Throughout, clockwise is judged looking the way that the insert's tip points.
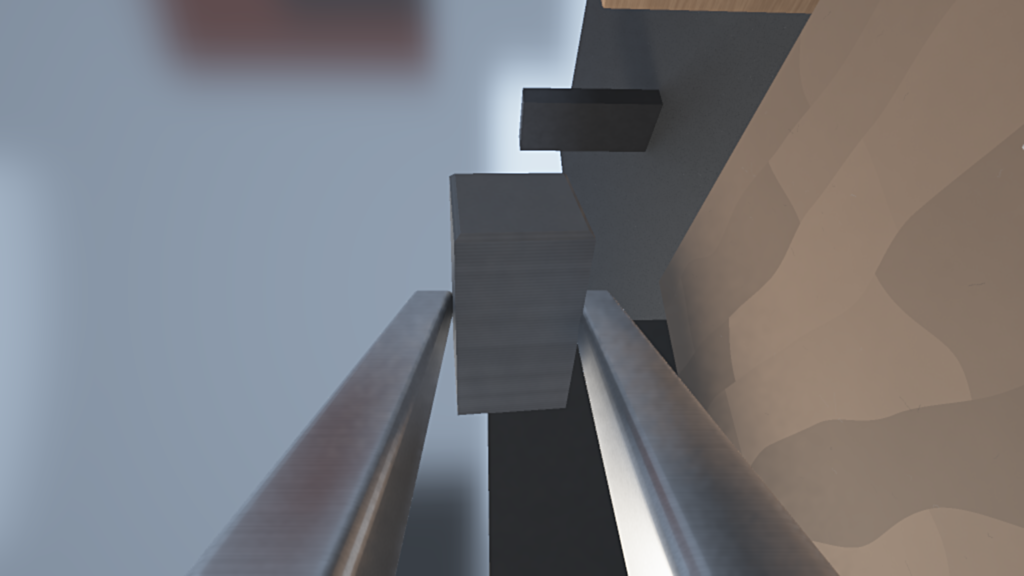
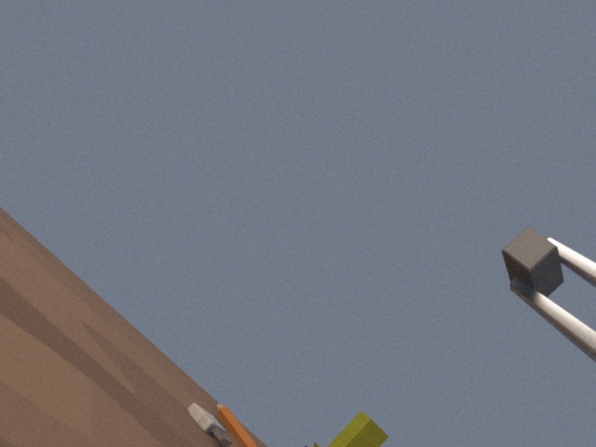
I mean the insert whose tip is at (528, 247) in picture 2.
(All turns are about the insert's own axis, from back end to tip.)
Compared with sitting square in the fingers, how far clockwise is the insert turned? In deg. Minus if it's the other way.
-7

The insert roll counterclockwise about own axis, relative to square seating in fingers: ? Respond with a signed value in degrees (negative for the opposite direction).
7
